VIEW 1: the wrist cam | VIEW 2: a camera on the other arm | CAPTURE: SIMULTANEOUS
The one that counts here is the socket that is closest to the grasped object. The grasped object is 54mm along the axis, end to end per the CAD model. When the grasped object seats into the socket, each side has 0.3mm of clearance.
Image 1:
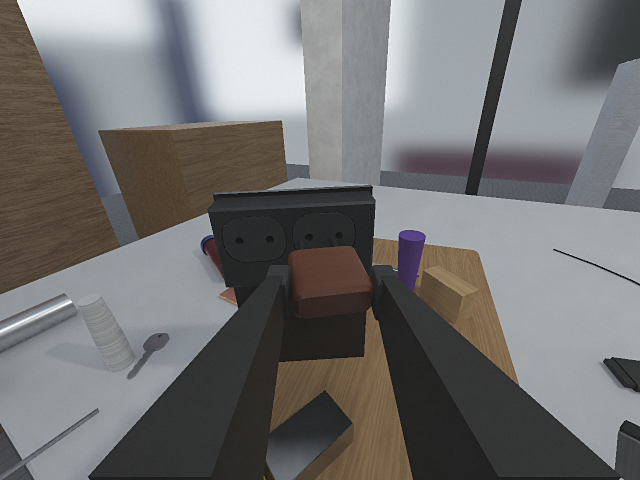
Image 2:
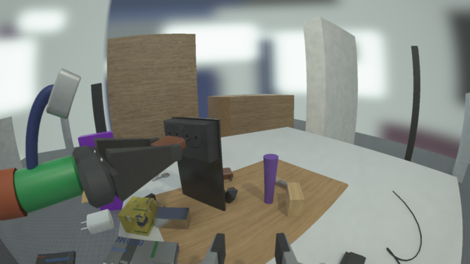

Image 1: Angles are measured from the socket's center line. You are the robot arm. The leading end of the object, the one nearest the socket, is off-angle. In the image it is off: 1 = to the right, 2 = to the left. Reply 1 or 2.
2

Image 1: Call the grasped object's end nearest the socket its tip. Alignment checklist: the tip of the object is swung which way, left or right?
left

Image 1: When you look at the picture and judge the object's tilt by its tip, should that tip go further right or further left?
The tip should go further right.

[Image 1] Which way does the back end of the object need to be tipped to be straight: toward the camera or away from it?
The back end needs to be tipped toward the camera.

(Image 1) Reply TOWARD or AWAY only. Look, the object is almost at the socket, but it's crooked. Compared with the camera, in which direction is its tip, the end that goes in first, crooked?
TOWARD

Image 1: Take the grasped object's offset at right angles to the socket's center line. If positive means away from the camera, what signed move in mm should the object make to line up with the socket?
+2 mm

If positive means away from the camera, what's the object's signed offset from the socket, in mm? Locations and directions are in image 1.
-2 mm

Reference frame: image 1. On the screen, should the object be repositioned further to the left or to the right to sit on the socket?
It should be repositioned further to the right.

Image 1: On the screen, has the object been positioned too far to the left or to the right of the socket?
It has been positioned too far to the left.

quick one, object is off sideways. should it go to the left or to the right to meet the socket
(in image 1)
to the right
